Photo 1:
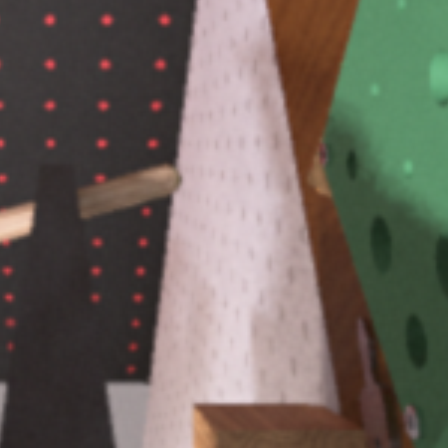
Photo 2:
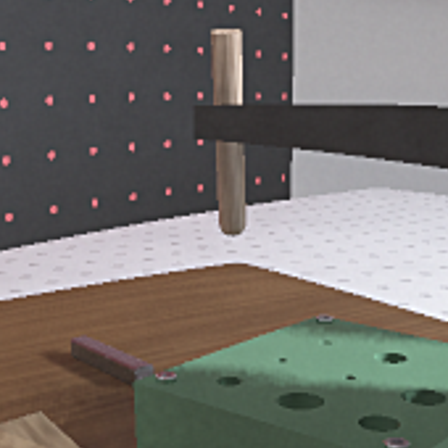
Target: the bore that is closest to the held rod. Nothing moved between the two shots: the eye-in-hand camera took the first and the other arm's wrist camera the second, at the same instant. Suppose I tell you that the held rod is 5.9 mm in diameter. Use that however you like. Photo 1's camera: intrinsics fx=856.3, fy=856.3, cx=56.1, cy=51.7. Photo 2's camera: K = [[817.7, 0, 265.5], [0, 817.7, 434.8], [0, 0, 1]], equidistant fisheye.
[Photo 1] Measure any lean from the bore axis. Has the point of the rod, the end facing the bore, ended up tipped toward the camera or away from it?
Toward the camera

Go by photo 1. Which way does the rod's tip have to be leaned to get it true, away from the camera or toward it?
Away

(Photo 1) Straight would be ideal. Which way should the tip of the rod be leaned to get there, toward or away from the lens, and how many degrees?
Away from the lens, 4°

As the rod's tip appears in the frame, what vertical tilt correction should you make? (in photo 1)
Tip tilted down

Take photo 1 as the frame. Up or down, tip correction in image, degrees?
Down 16°

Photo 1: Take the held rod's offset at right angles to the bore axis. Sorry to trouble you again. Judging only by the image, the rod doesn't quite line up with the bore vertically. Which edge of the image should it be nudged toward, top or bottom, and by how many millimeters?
Top, 2.2 mm

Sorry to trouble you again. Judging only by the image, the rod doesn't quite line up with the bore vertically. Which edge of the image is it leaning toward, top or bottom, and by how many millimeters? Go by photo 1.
Bottom, 2.2 mm

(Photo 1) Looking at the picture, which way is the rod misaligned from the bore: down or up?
Down
